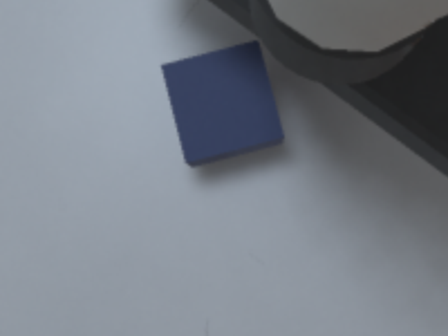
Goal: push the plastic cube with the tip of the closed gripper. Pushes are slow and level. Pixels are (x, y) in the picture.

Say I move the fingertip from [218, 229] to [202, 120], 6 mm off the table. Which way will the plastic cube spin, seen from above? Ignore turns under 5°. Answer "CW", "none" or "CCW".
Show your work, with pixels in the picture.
In the picture, it goes mostly up.
The center of mass is at [224, 106].
The push's line passes left of the center of mass.
Pushing up, left of the center of mass, turns it clockwise.
Answer: CW
